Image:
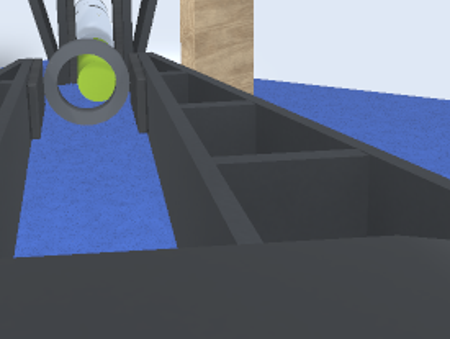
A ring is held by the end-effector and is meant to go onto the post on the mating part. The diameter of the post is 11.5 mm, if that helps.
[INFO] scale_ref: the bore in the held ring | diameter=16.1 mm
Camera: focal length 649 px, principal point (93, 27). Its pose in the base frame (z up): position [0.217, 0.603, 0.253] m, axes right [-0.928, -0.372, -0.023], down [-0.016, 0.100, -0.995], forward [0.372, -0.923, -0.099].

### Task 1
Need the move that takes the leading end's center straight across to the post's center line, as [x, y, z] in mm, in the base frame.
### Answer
[-3.0, -1.3, -0.8]

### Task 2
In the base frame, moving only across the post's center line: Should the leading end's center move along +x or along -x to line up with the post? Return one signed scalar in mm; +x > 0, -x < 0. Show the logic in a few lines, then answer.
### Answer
Move right ≈ 3.3 mm, along [-0.92, -0.39, -0.02]
Move down in the image ≈ 0.7 mm, along [0.05, -0.06, -1.00]
x: 3.3 × -0.92 + 0.7 × 0.05 = -3.0 mm
=> -3.0

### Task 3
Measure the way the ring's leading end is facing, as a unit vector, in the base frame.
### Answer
[0.37, -0.93, 0.04]

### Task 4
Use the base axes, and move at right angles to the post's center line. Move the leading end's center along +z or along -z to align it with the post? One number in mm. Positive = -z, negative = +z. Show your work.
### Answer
Move right ≈ 3.3 mm, along [-0.92, -0.39, -0.02]
Move down in the image ≈ 0.7 mm, along [0.05, -0.06, -1.00]
z: 3.3 × -0.02 + 0.7 × -1.0 = -0.8 mm
=> +0.8

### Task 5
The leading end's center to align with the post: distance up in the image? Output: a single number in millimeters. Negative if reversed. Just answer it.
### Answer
-0.7

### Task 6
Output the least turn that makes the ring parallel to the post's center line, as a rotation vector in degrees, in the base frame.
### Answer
[-2, -1, 1]
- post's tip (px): (98, 81)
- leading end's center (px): (86, 79)
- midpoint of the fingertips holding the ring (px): (86, 79)
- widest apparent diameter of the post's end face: 41 px
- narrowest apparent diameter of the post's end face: 40 px
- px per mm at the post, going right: 3.6
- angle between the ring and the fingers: 3 deg
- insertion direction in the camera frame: [-0.02, -0.17, 0.99]
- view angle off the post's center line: 15 deg

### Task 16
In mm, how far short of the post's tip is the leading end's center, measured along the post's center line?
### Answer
Unclear from nearly end-on: about 0 to 15 mm. A side view would settle it.
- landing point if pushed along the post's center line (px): (86, 79)
